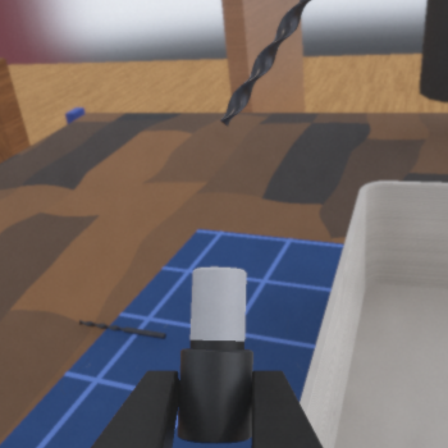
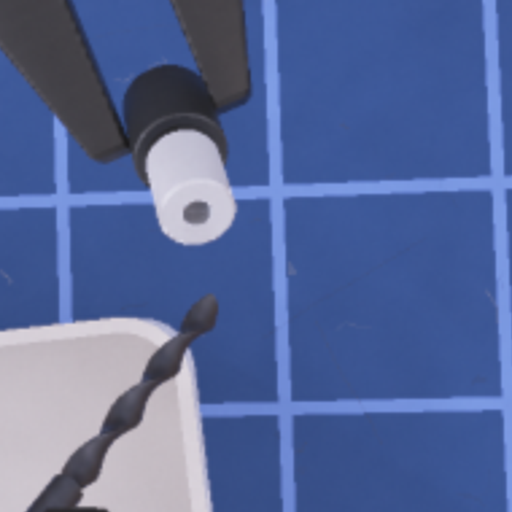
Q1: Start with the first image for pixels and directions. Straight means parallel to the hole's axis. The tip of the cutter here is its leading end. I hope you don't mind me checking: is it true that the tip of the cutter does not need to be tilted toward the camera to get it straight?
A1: No

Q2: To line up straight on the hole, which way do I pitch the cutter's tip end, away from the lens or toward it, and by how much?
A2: Toward the lens, 16°

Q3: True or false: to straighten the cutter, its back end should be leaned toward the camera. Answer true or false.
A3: false

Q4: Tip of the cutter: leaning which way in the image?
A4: Left

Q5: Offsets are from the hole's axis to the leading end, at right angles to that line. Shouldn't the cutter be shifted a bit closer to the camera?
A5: No

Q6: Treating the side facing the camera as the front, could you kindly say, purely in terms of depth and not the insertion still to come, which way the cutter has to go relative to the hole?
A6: Toward the back
